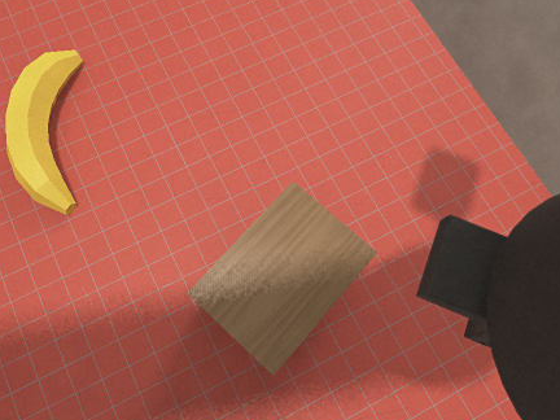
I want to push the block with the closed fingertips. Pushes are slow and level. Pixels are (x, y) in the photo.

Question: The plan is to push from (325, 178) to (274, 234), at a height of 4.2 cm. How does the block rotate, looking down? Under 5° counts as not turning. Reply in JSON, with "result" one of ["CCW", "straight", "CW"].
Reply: {"result": "CCW"}
